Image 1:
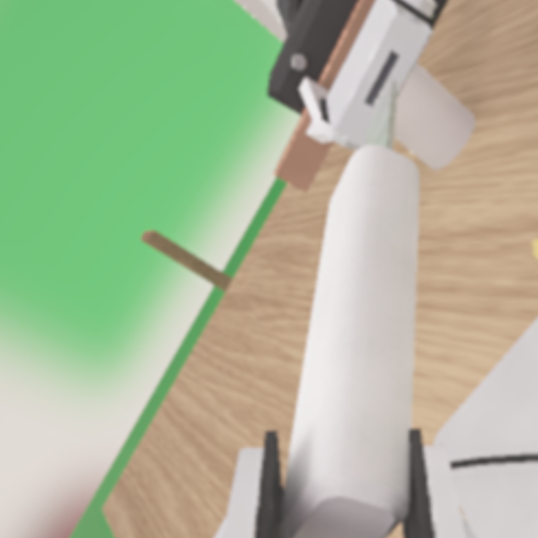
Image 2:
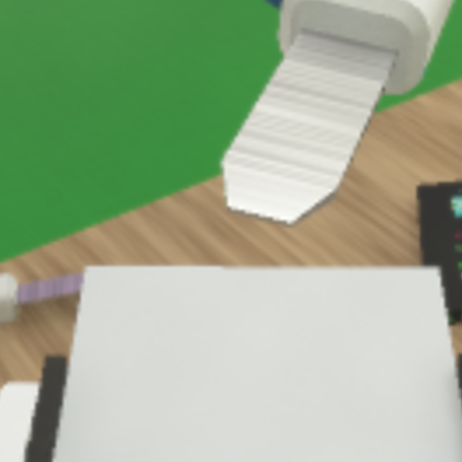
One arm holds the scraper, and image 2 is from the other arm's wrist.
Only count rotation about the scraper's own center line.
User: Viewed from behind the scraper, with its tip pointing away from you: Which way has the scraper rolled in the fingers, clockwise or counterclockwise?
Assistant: Clockwise
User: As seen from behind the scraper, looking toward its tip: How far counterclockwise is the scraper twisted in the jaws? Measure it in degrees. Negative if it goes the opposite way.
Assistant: -24
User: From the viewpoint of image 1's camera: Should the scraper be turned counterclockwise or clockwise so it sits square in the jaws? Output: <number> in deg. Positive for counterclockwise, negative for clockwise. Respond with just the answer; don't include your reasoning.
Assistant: 24
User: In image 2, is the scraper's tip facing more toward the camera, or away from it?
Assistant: Toward
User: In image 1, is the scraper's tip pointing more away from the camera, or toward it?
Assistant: Away
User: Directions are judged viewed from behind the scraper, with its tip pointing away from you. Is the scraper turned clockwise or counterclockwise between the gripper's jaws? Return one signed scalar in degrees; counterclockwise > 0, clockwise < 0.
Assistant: -24
